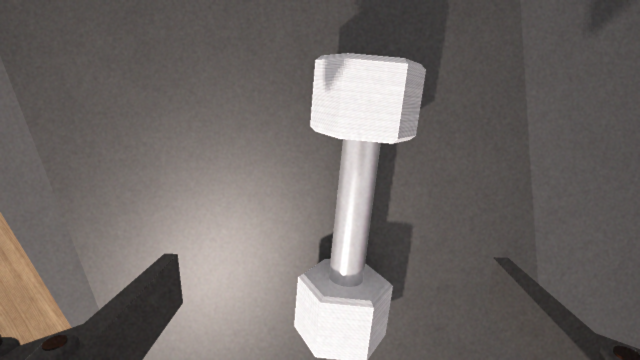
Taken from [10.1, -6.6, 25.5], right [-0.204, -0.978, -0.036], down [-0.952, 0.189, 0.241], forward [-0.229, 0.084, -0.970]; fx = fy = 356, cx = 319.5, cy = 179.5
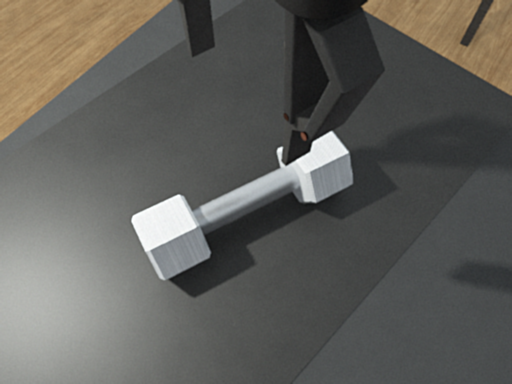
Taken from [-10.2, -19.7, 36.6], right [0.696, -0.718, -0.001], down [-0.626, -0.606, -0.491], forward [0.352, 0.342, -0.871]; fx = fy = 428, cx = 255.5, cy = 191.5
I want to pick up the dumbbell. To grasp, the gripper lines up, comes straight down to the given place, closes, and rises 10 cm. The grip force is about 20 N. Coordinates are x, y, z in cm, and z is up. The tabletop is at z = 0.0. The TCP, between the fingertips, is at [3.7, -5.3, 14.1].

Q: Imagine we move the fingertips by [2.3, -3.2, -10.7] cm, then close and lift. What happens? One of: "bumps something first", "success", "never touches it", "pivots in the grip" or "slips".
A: slips

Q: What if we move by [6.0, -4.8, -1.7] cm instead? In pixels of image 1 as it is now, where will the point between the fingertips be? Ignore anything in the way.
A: [432, 84]

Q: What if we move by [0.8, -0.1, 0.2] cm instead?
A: [329, 263]

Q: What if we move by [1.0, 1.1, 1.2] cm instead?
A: [293, 277]
